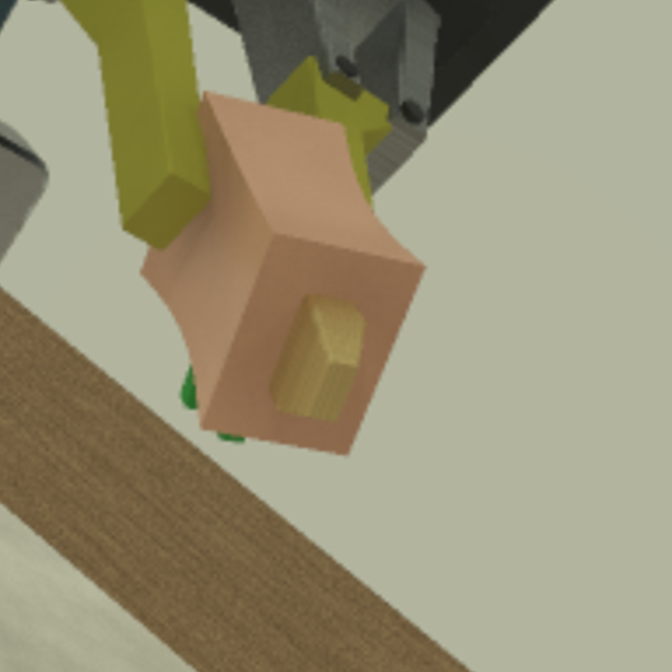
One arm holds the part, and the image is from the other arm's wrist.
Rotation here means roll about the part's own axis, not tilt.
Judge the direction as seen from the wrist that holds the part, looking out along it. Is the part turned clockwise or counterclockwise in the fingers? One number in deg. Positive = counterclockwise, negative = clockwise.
-17.6
